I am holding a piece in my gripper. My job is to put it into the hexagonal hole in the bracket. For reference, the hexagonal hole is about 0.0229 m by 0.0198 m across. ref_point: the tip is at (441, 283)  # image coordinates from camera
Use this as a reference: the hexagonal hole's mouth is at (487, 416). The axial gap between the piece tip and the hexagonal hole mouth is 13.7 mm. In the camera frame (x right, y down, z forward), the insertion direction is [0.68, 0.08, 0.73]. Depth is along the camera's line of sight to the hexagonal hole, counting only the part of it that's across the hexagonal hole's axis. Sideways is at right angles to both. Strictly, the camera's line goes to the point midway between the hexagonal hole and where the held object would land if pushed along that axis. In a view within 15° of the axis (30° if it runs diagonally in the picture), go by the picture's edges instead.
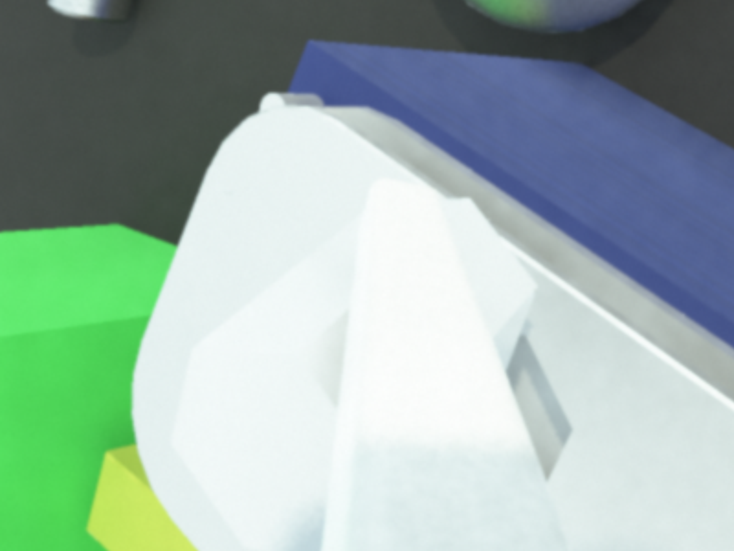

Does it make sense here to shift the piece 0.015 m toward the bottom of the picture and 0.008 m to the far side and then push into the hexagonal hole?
Not yet. Swing the piece's rear end 21 deg toward the top of the picture and 2 deg to the far side, pivoting on its tip. Then make that move, and push it straight in.
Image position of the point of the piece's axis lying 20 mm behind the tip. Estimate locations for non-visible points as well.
(352, 372)
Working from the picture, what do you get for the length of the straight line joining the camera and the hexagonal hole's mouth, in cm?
15.5 cm
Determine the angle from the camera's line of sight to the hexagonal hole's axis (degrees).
36
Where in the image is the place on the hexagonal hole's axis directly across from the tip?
(417, 437)
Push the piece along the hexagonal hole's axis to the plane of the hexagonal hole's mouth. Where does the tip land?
(510, 272)
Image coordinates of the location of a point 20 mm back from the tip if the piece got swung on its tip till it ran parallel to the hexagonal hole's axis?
(321, 301)
